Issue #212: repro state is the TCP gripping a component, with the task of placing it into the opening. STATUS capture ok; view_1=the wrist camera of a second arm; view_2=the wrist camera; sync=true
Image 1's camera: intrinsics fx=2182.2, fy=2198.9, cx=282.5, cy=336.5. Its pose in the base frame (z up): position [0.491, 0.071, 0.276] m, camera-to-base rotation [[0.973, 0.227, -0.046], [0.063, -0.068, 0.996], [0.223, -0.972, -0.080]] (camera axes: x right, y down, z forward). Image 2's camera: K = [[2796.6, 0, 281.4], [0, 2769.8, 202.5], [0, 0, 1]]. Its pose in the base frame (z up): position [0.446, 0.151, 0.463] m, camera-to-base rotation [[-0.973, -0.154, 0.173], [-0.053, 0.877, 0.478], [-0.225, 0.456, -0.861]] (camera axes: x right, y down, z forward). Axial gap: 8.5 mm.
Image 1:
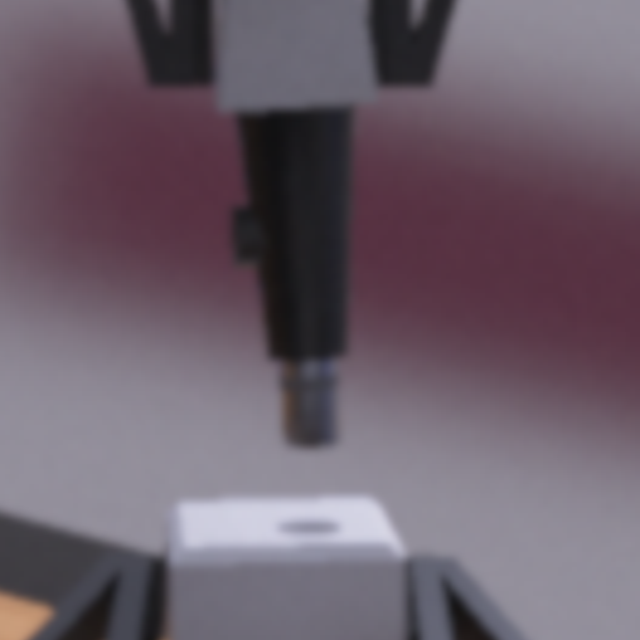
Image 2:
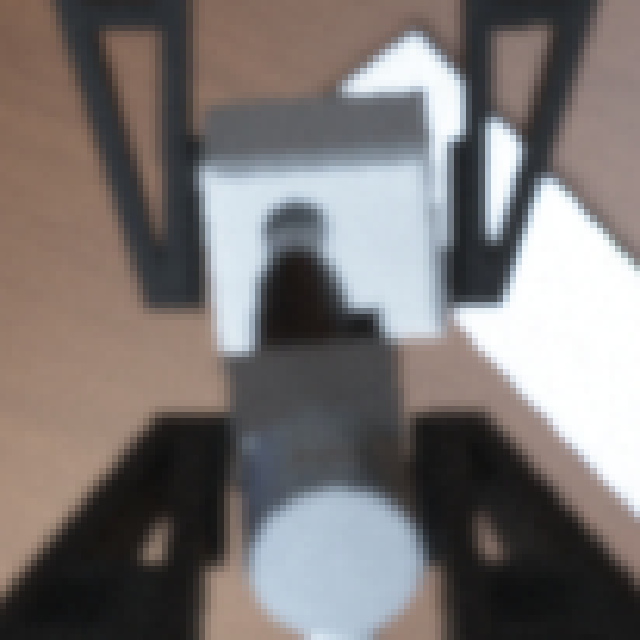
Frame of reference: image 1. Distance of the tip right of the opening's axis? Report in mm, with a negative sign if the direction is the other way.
0.3
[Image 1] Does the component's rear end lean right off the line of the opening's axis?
no
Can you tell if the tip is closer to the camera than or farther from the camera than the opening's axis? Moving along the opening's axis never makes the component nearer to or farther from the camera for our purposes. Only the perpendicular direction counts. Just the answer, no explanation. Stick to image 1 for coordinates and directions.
closer
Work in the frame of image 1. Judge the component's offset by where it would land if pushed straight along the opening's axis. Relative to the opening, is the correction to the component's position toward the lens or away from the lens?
Away from the lens
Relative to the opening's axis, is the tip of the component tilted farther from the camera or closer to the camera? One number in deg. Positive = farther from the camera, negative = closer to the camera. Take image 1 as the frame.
0
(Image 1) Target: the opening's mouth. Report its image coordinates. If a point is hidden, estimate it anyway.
[309, 527]
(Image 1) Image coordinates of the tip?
[312, 442]
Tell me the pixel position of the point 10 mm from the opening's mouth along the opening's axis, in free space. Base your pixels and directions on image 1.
[309, 423]
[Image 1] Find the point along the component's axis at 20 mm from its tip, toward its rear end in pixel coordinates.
[301, 227]
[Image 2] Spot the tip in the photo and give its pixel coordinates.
[293, 251]
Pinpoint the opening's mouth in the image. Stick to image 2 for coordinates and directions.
[296, 231]
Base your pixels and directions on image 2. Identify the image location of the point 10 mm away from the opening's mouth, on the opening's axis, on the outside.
[297, 276]
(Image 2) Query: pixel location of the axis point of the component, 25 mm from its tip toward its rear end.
[310, 377]
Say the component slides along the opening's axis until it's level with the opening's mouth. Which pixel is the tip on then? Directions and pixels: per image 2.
[293, 214]
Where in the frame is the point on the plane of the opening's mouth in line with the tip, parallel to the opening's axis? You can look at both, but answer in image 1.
[313, 532]
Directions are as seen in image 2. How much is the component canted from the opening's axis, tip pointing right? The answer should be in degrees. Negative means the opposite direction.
-3
